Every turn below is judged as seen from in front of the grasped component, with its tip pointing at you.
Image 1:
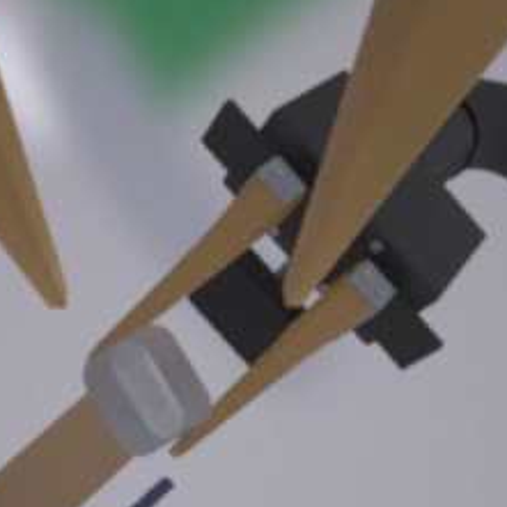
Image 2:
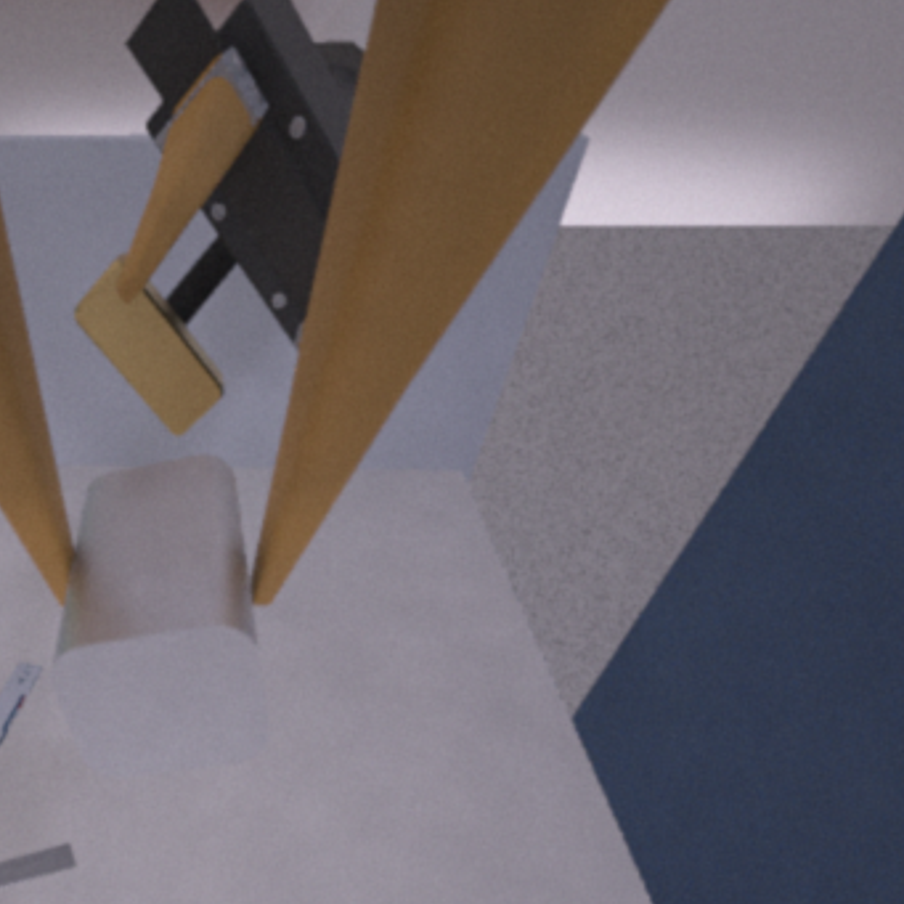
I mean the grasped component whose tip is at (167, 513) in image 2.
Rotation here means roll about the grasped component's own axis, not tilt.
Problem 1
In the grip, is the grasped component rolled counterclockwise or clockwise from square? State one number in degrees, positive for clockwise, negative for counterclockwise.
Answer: 11

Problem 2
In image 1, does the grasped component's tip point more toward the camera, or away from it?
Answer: Toward
